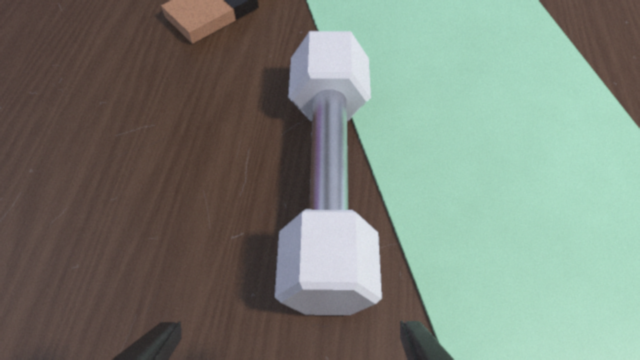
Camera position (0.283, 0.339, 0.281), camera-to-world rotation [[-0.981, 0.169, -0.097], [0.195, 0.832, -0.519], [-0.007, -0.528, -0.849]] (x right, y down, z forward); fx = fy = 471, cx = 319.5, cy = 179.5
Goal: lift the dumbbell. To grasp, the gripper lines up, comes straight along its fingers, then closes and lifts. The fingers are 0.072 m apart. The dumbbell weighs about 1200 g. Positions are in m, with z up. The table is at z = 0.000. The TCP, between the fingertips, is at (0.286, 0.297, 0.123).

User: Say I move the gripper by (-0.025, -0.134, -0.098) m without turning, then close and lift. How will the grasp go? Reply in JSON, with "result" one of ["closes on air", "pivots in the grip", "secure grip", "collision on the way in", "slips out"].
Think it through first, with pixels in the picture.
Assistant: Open fingertips: (249, 157) and (358, 157)
Their height above the table: 0.025 m
Way in: clear.
The fingers overlap it by 0.019 m from their tips.
Width at the pads: 0.023 m
Once gripped, the pads press on it head-on.
Weight: about 1200 g
Center of mass: (329, 158)
The pads can hold that.
Answer: {"result": "secure grip"}

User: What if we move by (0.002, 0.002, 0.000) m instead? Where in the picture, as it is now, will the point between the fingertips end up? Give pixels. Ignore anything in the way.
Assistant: (286, 337)

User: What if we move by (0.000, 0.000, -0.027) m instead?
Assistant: (294, 348)
